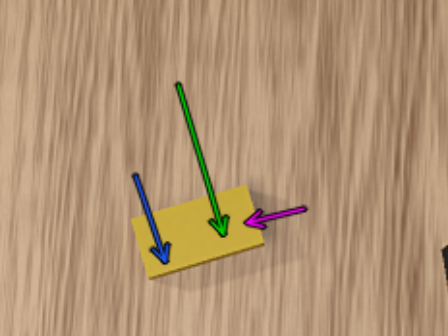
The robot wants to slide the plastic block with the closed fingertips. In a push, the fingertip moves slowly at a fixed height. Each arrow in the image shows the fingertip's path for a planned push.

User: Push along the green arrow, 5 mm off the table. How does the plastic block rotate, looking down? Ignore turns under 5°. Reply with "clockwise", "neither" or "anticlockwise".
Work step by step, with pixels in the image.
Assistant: The push goes from (178, 84) to (223, 233).
In the image, it goes mostly down.
The center of mass is at (198, 232).
The push's line passes right of the center of mass.
Pushing down, right of the center of mass, turns it clockwise.
Answer: clockwise
